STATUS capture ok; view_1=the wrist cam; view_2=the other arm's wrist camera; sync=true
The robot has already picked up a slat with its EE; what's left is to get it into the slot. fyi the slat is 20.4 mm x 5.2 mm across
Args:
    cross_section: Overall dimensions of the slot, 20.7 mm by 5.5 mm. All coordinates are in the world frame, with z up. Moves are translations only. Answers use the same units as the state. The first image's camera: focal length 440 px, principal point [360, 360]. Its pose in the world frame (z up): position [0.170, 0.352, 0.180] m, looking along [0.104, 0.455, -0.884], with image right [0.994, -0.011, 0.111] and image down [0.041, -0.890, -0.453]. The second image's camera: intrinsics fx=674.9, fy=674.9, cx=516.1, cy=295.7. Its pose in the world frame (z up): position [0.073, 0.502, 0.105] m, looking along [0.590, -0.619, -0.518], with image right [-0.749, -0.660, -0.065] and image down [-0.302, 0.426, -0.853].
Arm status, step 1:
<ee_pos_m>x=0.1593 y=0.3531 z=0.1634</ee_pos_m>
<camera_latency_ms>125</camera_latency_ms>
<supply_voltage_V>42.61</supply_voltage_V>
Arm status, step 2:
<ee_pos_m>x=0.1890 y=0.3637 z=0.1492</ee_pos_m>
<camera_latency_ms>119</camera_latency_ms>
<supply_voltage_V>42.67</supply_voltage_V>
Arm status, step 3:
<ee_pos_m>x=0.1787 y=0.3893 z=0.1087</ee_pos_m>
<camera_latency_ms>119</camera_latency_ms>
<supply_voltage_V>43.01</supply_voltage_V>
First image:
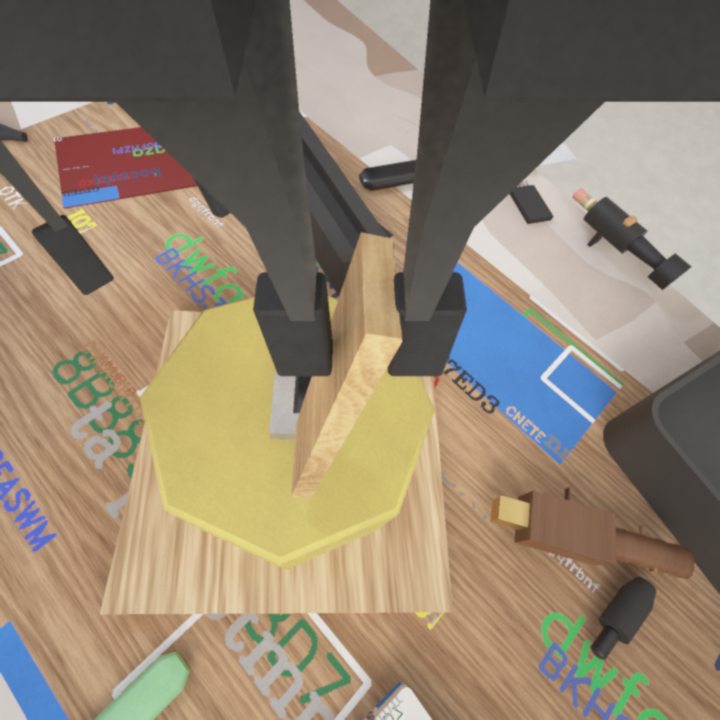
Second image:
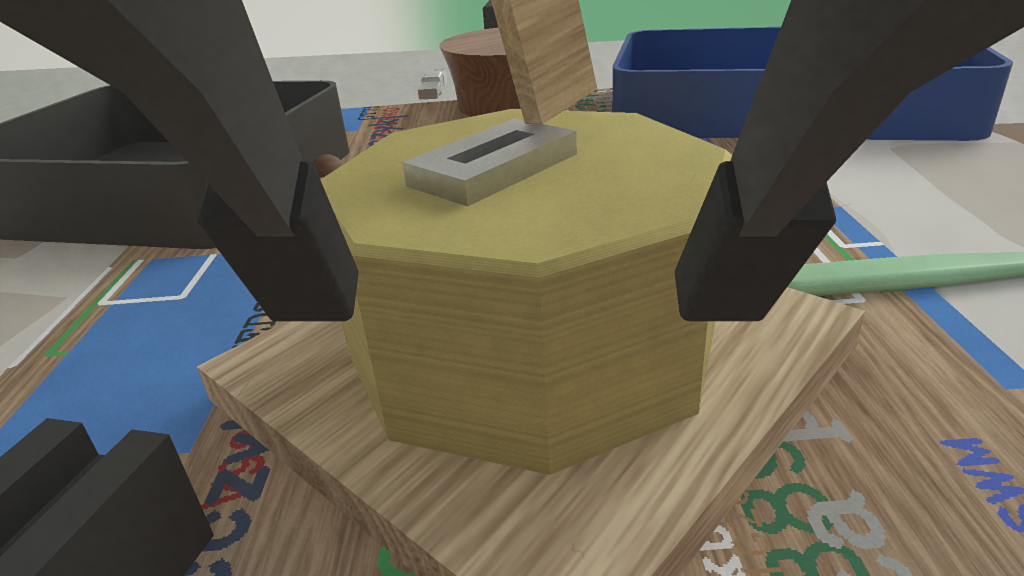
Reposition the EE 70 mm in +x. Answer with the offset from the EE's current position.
x=0.0700 y=0.0000 z=0.0000
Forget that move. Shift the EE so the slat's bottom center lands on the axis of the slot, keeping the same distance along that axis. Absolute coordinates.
x=0.1780 y=0.4135 z=0.1087
